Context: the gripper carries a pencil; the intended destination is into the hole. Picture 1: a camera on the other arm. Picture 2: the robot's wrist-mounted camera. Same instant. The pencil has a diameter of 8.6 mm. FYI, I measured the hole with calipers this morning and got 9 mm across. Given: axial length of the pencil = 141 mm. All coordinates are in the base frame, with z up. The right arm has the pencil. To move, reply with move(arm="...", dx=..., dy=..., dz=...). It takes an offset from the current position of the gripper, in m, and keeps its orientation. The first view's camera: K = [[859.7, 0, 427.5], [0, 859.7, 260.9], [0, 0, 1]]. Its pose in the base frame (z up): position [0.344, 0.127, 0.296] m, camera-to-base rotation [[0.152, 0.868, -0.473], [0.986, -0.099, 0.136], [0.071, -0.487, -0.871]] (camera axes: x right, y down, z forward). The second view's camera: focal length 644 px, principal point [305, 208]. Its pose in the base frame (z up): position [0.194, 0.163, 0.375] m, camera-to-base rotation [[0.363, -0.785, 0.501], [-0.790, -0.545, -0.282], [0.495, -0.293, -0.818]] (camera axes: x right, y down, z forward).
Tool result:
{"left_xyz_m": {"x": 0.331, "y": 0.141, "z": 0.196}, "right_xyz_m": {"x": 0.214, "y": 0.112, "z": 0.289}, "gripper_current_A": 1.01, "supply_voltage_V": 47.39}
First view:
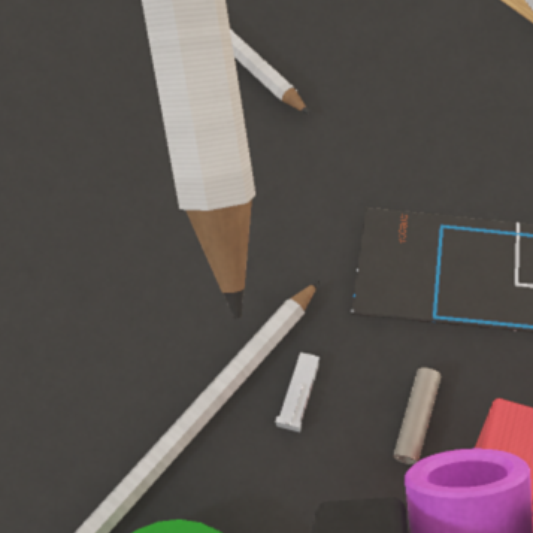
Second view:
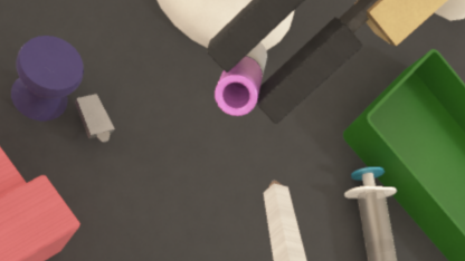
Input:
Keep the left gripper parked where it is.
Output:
move(arm="left", dx=0.000, dy=0.000, dz=0.000)
